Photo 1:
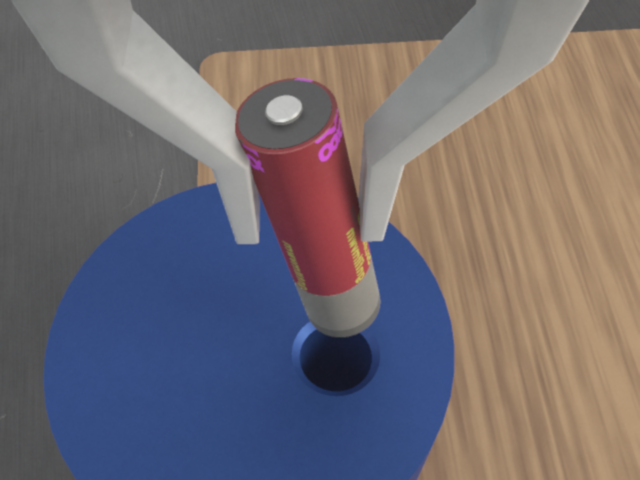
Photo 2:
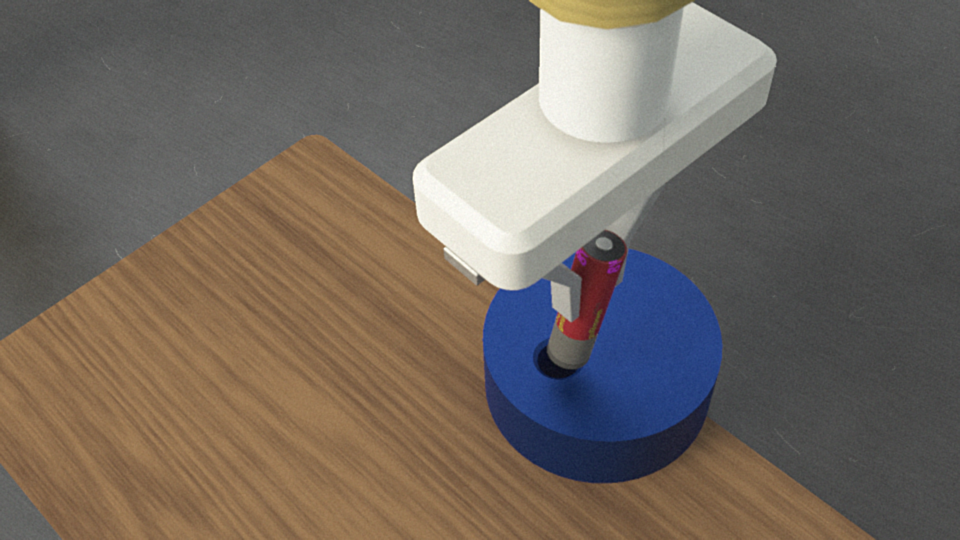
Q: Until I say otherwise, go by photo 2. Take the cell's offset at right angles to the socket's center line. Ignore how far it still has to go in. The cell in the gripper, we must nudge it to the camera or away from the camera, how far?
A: Away from the camera, 6 mm.

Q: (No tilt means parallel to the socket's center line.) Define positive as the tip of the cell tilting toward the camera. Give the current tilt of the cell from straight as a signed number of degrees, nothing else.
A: 6

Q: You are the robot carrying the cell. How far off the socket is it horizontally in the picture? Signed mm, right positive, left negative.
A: +4 mm

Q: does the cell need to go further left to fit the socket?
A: yes

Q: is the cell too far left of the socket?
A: no

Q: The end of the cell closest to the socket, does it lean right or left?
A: It leans left.
